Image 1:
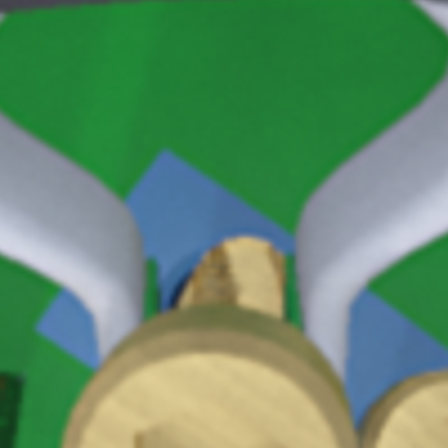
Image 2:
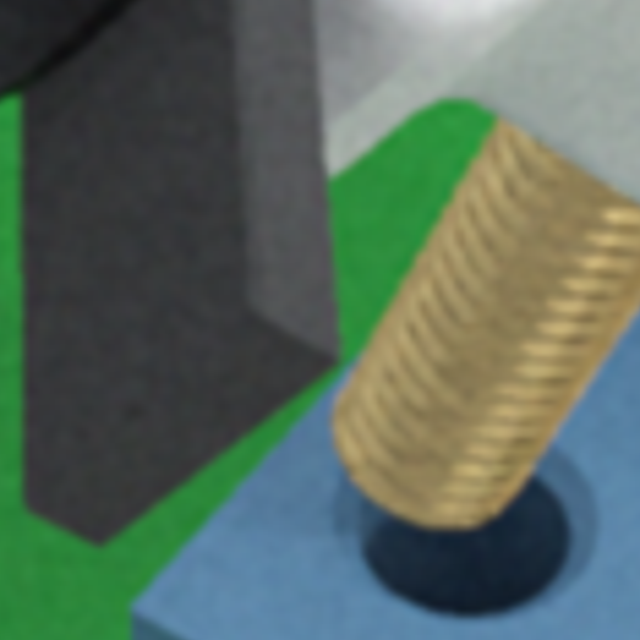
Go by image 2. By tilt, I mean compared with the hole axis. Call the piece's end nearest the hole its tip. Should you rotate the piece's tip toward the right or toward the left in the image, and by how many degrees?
Toward the right, 18°
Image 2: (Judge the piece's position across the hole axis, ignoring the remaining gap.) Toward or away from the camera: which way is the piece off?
Away from the camera
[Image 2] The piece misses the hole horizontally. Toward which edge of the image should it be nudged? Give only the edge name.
right
